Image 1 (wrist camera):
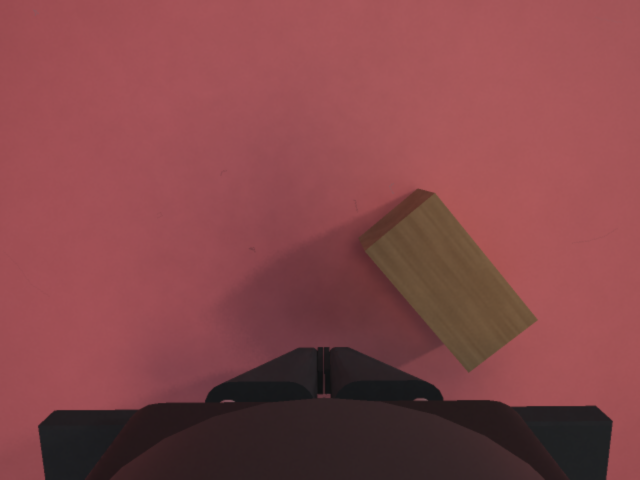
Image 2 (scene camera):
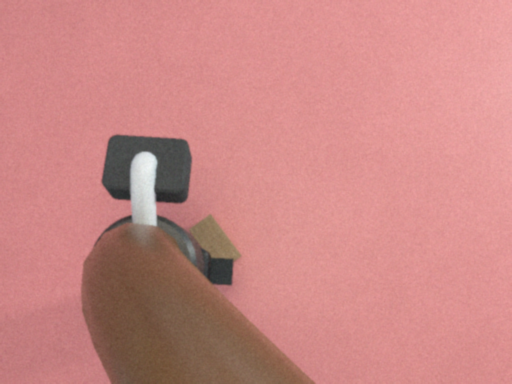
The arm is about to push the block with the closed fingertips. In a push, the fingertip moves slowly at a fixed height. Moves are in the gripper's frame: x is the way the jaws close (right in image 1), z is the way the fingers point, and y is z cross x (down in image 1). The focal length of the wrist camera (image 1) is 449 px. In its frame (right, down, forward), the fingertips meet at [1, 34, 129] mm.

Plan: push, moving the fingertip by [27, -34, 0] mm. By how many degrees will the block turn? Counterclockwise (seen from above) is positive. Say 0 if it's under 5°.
-47

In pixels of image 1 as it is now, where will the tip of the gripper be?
[423, 240]
